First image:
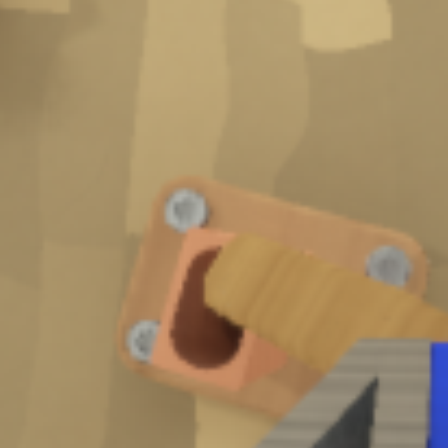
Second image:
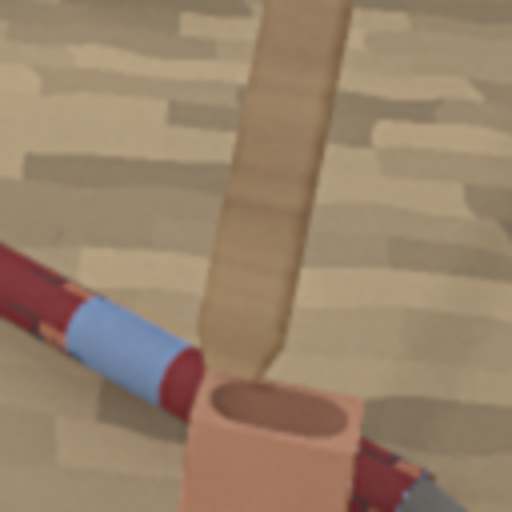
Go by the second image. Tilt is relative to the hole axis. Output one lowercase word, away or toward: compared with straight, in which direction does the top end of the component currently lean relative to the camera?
away
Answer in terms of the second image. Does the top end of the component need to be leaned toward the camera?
Yes
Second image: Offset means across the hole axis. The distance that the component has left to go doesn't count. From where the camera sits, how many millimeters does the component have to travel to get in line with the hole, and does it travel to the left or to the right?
5.2 mm, to the right
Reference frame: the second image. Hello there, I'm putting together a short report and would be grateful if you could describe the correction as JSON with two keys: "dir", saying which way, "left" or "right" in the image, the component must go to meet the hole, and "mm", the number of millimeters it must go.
{"dir": "right", "mm": 5.2}
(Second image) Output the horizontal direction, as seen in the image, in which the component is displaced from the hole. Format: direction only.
left
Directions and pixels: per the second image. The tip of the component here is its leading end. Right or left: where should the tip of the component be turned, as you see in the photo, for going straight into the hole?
right
